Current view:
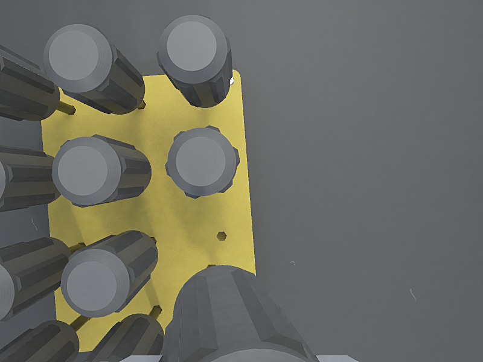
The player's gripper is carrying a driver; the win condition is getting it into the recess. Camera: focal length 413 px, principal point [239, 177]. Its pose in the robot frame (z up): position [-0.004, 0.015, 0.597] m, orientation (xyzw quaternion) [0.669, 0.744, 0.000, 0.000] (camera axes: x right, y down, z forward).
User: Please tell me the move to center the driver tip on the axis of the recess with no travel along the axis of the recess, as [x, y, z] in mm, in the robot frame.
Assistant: [0.0, -0.1, 0.0]
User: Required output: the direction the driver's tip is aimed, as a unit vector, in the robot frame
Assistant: [0.02, -0.12, -0.99]
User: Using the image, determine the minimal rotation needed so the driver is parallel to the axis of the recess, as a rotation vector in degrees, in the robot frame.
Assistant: [7, 1, 0]
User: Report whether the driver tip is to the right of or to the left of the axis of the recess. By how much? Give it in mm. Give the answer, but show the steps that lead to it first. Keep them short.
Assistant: Tip at [211, 270], recess at [221, 236]
Gap along the axis ≈ 73.8 mm
Pushed straight in, it lands at [221, 236]
Its miss has a component of 0.1 px to the right
Scale that way ≈ 2.05 px/mm
Offset = 0.1 / 2.05 = 0.0 mm
So: 0.0 mm
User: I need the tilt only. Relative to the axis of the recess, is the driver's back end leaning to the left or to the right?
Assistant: right
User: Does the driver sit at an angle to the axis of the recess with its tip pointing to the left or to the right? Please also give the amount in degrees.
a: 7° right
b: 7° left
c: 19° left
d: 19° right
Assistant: b
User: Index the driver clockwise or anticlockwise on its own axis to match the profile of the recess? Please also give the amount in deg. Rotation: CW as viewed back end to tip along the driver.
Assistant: 4° anticlockwise
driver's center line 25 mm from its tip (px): [217, 292]
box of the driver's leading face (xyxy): [204, 264, 218, 277]
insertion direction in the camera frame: [0.00, 0.00, 1.00]
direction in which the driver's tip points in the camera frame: [-0.12, 0.01, 0.99]
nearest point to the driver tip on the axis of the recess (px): [211, 270]
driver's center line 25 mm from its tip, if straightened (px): [205, 293]
